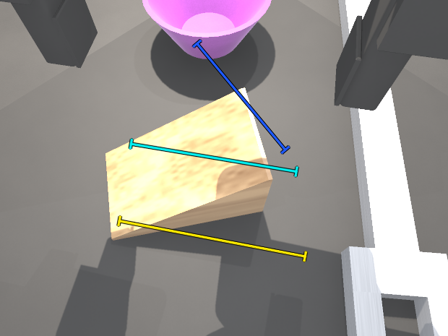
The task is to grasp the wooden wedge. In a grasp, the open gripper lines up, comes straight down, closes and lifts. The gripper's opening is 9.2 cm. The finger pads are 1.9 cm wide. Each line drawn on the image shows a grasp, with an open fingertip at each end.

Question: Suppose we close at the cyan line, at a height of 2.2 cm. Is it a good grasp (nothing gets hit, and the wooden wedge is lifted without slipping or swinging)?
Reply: No
